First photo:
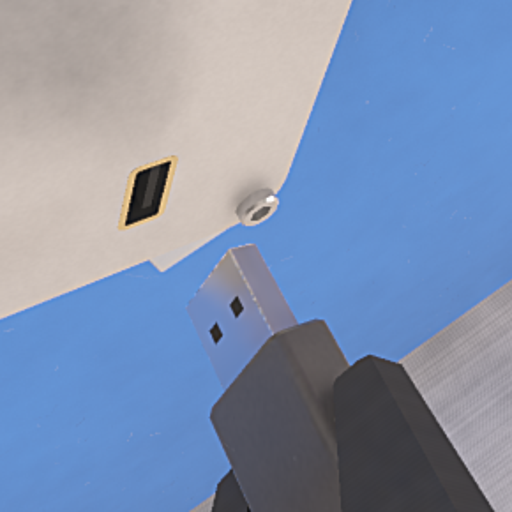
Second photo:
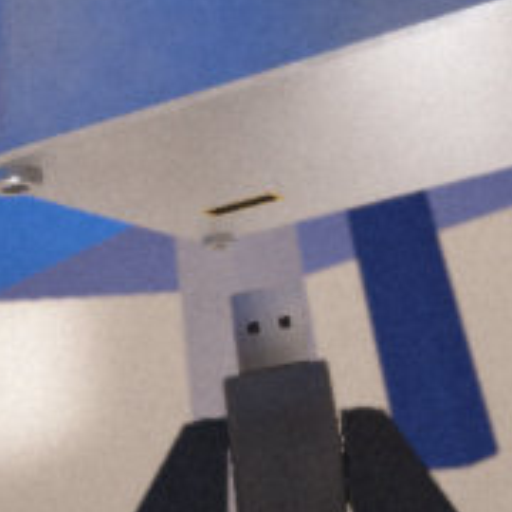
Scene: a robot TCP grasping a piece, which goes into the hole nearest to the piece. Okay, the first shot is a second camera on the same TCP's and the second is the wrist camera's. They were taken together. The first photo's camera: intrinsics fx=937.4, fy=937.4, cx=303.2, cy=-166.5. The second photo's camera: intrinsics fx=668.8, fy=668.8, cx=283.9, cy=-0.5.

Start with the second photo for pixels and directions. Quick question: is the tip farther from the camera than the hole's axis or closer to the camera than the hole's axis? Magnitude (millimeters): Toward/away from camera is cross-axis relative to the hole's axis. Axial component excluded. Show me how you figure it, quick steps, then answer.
The second photo: tip at [264, 289], hole at [242, 204]
The first photo: tip at [219, 274], hole at [147, 193]
Let g be the gap along the axis, d the offset away from the second photo's camera, and s the offset to the right in the second photo
s ≈ 1.6 mm
In the second photo it looks 14.5 mm out along the axis: 0.97 g + 0.23 d = 14.5
In the first photo it looks 3.8 mm across the axis (right is positive): 0.76 d + 0.65 s = 3.8
Solving: g = 14.1 mm, d = 3.6 mm
So: 3.6 mm farther

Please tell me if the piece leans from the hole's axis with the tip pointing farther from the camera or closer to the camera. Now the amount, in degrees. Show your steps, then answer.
If it were straight, the piece would be seen about 83° from end-on
It's seen about 84° from end-on
Its tail end leans 84 - 83 = 1° farther from the camera, so its tip points closer to the camera
So: 1° closer

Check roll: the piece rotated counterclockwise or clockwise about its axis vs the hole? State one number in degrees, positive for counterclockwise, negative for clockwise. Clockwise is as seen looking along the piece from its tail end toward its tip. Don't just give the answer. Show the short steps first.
Across its tip, its midline runs from [229, 295] to [298, 283]
Matched to the hole, that would run from [232, 296] to [296, 282]
So it's rolled about 19° clockwise
So: -19
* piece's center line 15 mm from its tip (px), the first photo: [277, 389]
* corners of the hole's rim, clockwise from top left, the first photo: [136, 171], [171, 159], [157, 214], [123, 226]
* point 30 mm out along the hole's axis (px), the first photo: [249, 413]
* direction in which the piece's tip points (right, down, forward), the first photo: [-0.50, -0.60, 0.62]
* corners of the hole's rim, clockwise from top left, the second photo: [204, 211], [270, 193], [279, 198], [216, 215]
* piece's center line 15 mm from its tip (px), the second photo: [278, 388]
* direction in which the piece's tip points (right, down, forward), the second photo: [-0.16, -0.86, 0.48]
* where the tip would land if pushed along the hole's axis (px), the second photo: [252, 208]
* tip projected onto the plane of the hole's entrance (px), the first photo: [174, 182]

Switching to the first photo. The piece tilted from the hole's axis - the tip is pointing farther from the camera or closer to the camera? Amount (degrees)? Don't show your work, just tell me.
1° closer
